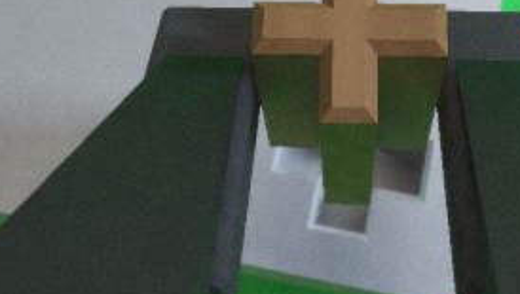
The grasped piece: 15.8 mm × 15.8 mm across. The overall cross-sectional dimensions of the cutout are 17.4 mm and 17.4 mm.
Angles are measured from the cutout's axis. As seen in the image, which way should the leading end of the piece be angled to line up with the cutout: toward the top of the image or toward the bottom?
top

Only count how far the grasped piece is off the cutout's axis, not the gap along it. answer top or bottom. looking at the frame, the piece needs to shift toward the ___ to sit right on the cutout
top

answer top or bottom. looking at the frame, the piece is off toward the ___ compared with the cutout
bottom

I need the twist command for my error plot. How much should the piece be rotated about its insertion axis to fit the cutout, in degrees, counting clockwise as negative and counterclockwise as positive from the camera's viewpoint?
-10.1°

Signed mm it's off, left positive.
0.8 mm
